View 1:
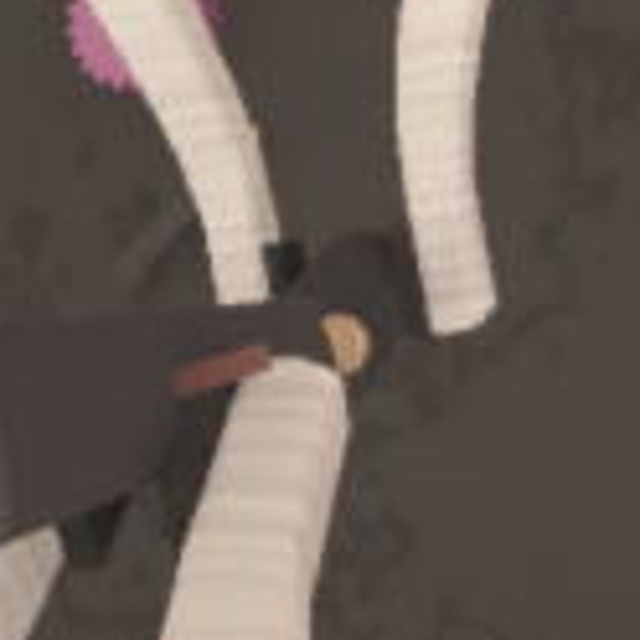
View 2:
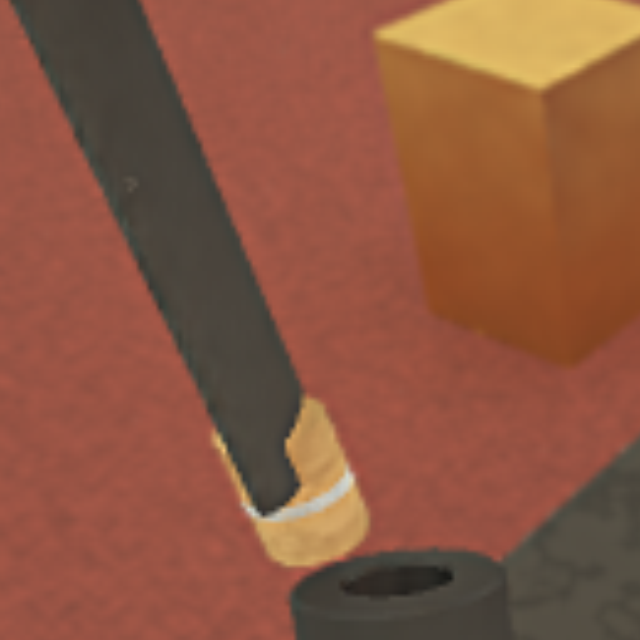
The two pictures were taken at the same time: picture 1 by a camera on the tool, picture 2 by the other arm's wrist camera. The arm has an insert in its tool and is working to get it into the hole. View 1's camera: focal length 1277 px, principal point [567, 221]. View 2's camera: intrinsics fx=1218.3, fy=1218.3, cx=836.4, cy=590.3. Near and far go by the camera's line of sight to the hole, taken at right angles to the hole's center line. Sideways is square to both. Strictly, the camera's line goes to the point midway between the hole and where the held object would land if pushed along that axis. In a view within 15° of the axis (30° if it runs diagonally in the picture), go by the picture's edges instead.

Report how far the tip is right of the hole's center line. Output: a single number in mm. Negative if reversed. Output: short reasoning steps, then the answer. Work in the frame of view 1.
Tip at [339, 345], hole at [317, 354]
Gap along the axis ≈ 3.6 mm
Pushed straight in, it lands at [347, 332]
Its miss has a component of 31.6 px right
Scale that way ≈ 8.72 px/mm
Offset = 31.6 / 8.72 = 3.6 mm
Answer: 3.6
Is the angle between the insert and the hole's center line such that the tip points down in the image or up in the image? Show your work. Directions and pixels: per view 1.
Tip at [339, 345]
50 mm back along its center line: [151, 393]
If it were straight, that would be at [153, 624]
The difference has a component of 210.8 px up in the image
At about 12.48 px/mm, that's 210.8 / 12.48 = 16.9 mm
Its tail end leans asin(16.9 / 50) = 20° that way, so its tip points down in the image
Answer: down
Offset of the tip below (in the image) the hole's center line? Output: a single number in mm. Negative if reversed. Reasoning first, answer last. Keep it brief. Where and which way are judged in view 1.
Tip at [339, 345], hole at [317, 354]
Gap along the axis ≈ 3.6 mm
Pushed straight in, it lands at [347, 332]
Its miss has a component of 23.6 px up in the image
Scale that way ≈ 8.22 px/mm
Offset = 23.6 / 8.22 = 2.9 mm
Answer: -2.9
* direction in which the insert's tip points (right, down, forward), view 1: [0.08, 0.03, 1.00]
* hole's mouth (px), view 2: [399, 577]
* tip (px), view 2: [320, 536]
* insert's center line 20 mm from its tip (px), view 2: [193, 254]
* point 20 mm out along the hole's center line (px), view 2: [357, 282]
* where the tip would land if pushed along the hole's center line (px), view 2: [328, 588]
